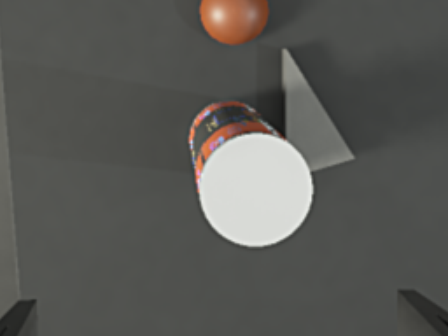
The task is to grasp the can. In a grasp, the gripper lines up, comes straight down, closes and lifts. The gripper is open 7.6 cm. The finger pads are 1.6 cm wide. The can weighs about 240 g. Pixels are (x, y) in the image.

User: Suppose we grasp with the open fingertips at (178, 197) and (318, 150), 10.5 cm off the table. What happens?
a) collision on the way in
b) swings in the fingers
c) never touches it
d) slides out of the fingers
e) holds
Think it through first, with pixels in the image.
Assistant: Way in: clear.
The fingers overlap it by 2.9 cm from their tips.
Width at the pads: 5.2 cm
Once gripped, the pads press on it head-on.
Weight: about 240 g
Center of mass: (239, 159), 0.1 cm horizontally from the middle of where it's gripped
The pads can hold that.
Answer: e
